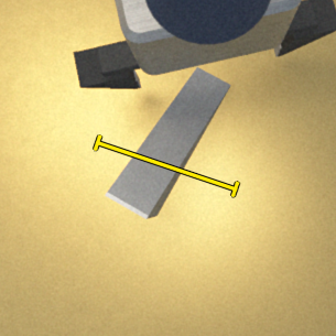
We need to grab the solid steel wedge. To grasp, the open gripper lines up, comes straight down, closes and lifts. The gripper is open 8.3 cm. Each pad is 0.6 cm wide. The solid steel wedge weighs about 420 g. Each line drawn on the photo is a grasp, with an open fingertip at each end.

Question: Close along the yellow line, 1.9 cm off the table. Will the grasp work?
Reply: Yes
